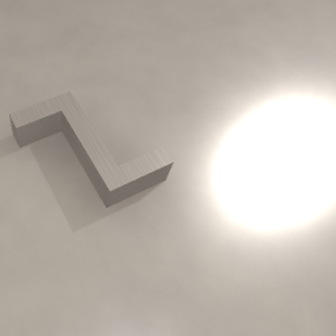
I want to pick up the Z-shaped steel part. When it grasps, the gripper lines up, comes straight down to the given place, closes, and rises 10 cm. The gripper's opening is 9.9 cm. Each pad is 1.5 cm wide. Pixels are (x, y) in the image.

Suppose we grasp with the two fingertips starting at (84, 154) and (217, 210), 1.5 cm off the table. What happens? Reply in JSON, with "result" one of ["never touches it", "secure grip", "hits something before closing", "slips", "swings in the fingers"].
{"result": "hits something before closing"}
